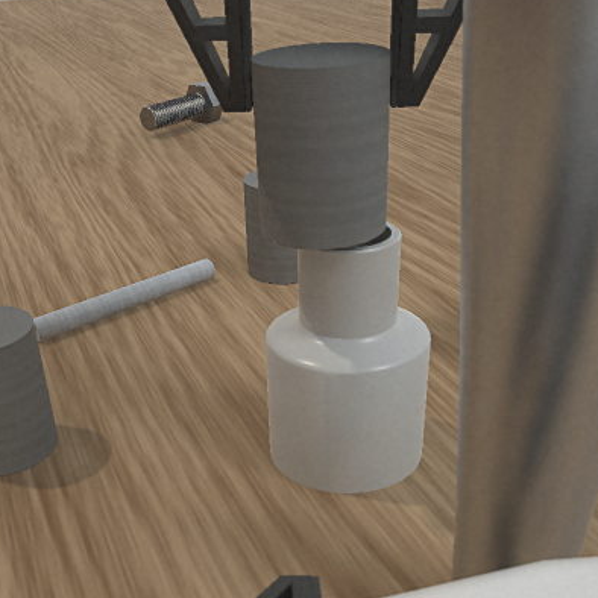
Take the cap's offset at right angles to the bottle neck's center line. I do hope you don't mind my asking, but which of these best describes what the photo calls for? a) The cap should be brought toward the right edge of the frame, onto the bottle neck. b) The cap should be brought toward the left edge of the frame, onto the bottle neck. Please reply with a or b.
a
